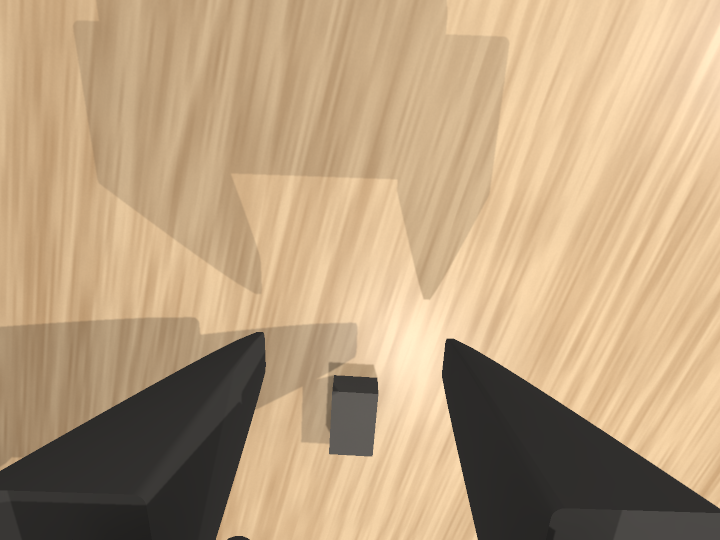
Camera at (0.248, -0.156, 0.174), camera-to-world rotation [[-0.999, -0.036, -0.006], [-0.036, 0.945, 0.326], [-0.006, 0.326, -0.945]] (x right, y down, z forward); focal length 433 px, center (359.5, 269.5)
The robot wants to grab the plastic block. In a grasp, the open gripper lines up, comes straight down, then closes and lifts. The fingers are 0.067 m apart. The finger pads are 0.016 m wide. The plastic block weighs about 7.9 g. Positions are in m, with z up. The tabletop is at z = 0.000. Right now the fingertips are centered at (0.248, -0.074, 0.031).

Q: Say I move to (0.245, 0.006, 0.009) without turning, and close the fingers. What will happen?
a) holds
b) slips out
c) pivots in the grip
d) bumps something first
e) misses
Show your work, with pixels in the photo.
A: Open fingertips: (286, 474) and (425, 478)
Their height above the table: 0.009 m
Way in: clear.
Between the pads: nothing. They close 0.008 m to the side of it.
Answer: e

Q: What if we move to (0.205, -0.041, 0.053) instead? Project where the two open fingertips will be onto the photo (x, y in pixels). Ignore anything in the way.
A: (375, 469) and (564, 475)

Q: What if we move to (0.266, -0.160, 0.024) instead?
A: (202, 103) and (408, 111)

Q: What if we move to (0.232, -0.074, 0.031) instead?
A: (307, 352) and (485, 358)

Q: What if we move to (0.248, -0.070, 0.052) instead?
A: (251, 393) and (454, 400)
